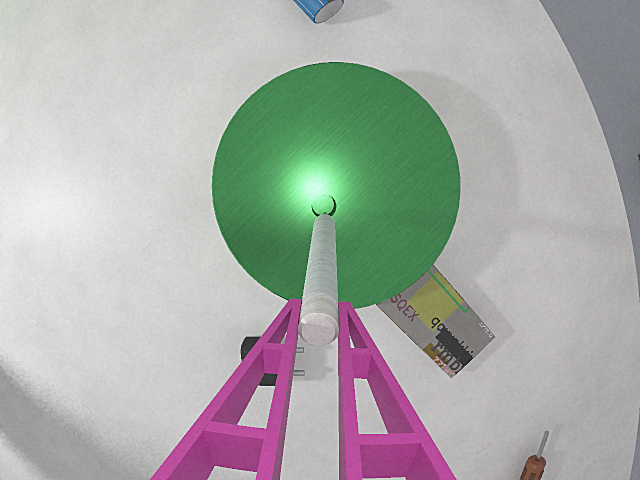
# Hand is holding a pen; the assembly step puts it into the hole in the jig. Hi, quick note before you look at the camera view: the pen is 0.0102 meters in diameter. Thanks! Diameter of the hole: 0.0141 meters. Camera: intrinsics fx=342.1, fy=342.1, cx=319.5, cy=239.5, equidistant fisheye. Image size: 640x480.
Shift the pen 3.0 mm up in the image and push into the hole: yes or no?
No. Swing the pen's back end 2° right and 11° up in the image, pivoting on its leading end. Then make that move, and guide it straight in.
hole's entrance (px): [324, 206]
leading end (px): [325, 212]
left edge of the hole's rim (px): [311, 206]
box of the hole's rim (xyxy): [311, 194, 336, 218]
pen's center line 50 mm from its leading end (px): [323, 245]
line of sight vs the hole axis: 3°
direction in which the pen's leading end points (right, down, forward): [0.03, -0.34, 0.94]
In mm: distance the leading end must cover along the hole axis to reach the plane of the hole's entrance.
Hard to tell when looking along the axis: probably 0 to 11 mm. A side view would help.
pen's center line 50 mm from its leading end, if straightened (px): [328, 221]
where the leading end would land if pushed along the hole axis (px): [324, 211]
